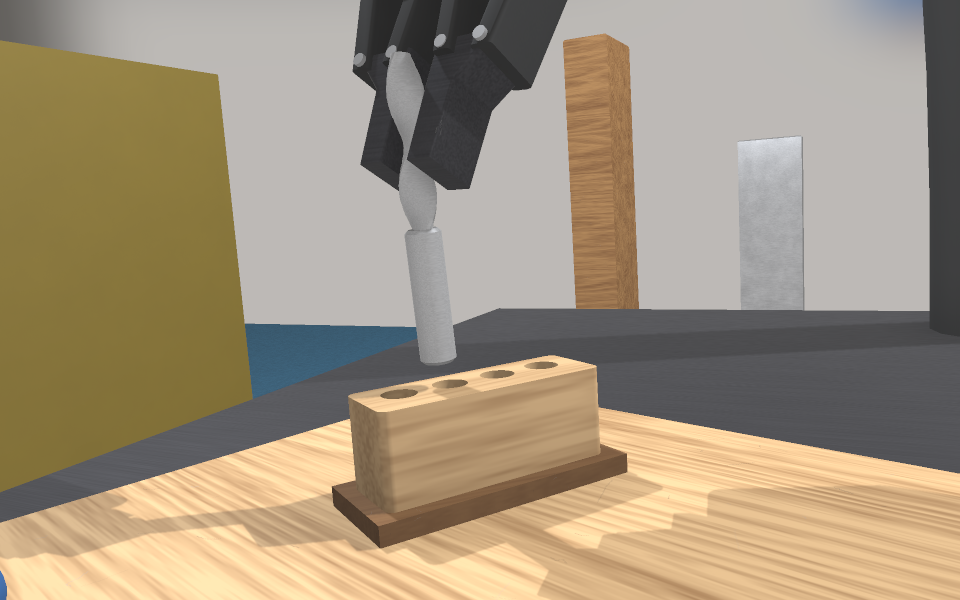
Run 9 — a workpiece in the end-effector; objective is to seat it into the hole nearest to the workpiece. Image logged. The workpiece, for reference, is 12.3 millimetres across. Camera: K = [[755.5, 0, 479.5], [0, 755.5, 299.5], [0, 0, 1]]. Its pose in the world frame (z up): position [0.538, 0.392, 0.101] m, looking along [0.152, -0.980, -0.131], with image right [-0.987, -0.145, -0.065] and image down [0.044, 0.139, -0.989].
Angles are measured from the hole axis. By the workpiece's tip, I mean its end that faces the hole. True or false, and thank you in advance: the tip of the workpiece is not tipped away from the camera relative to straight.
False
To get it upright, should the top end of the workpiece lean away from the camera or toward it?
away
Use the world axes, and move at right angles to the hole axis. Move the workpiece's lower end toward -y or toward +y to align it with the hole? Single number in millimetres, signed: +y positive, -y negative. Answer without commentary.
-4.1
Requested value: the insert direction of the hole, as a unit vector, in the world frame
[0.00, 0.00, -1.00]
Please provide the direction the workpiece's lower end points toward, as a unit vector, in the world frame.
[-0.04, -0.05, -1.00]
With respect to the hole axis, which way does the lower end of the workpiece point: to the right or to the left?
Right
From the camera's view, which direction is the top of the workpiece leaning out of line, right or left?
Left
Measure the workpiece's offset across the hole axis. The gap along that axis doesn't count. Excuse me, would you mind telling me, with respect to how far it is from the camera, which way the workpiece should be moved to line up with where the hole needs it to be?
Farther from the camera
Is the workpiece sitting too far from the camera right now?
No
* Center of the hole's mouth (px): (449, 383)
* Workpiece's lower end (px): (438, 361)
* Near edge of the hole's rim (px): (450, 388)
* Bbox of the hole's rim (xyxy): [431, 379, 467, 388]
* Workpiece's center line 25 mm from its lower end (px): (429, 288)
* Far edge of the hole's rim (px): (449, 379)
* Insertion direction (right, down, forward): [0.06, 0.99, 0.13]
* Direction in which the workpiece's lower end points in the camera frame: [0.11, 0.98, 0.18]
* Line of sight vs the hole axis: 76 degrees
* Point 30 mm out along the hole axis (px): (443, 297)
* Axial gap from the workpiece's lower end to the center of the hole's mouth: 8.8 mm
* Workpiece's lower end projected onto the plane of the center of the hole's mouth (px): (440, 386)
